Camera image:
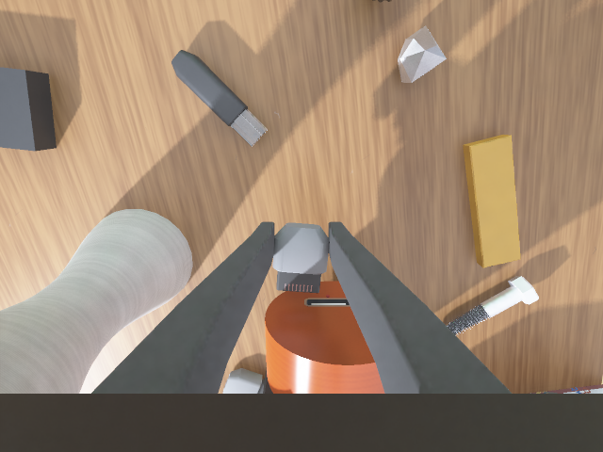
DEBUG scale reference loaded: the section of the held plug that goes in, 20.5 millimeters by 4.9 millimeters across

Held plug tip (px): [297, 289]
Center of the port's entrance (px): [328, 302]
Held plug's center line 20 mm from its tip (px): [301, 250]
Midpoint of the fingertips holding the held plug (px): [301, 236]
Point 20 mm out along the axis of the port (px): [329, 263]
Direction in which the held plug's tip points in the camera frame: [-0.08, 0.95, 0.31]
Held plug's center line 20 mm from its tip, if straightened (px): [297, 250]
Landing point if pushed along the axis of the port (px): [297, 300]

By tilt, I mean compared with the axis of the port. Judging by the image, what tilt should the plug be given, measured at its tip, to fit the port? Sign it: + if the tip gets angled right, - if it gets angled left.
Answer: 5°

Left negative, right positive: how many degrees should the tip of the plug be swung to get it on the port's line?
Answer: 5°

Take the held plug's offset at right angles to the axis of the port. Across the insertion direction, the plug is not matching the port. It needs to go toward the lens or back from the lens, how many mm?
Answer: Toward the lens, 1.4 mm.

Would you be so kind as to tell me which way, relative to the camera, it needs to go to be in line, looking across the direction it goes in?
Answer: Toward the camera

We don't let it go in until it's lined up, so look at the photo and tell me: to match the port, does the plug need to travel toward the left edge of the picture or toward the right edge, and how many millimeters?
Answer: Toward the right edge, 14.8 mm

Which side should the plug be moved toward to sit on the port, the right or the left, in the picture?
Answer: right

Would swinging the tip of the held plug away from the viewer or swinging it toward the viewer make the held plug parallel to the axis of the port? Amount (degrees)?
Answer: 0°
